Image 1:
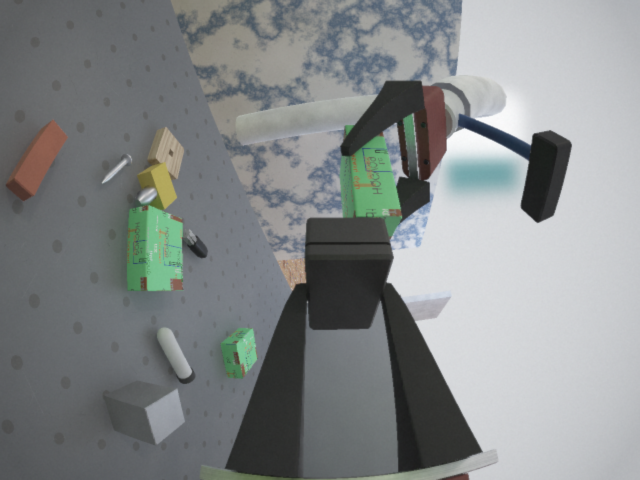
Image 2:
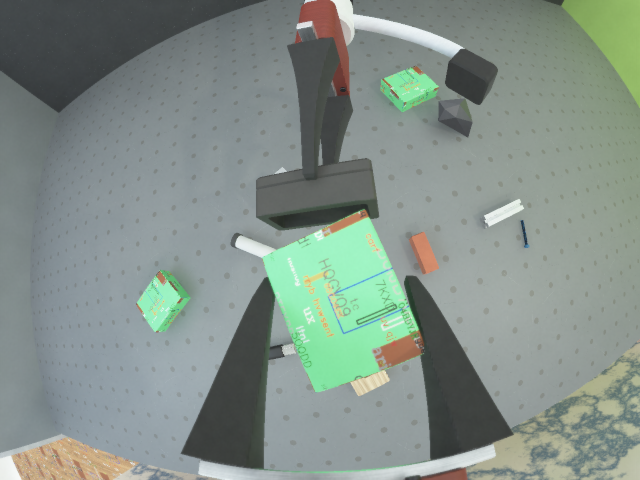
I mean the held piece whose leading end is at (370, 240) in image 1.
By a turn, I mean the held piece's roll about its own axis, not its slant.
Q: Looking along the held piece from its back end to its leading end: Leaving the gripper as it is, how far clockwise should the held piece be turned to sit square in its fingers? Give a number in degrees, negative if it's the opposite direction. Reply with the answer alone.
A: 16

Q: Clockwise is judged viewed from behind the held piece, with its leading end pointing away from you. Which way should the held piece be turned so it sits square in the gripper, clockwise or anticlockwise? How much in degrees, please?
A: 16° clockwise
